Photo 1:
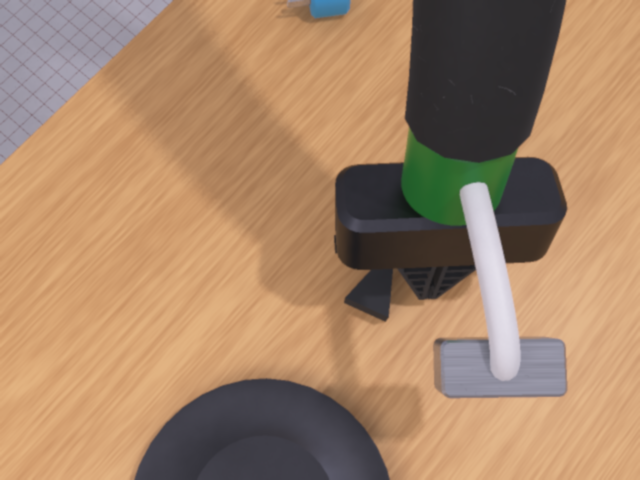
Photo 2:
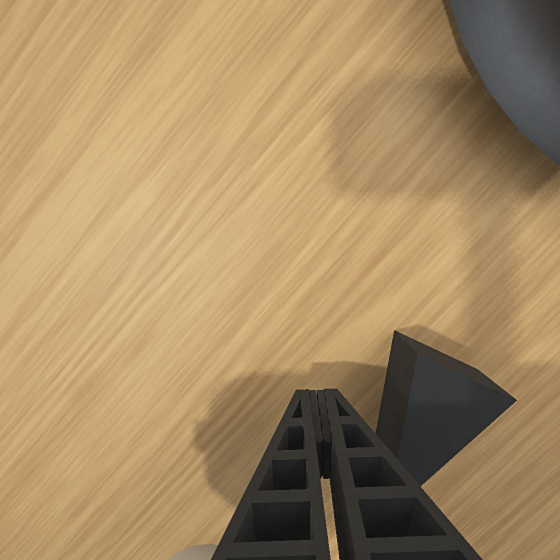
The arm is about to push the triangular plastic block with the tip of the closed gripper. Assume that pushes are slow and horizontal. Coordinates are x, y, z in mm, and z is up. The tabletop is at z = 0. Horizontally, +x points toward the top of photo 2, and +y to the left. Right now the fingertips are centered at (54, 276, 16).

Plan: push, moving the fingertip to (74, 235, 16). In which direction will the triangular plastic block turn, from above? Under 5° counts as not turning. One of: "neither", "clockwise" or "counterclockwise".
clockwise

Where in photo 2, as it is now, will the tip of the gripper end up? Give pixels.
(449, 347)

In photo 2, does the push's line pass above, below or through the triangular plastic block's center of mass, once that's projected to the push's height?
Above it
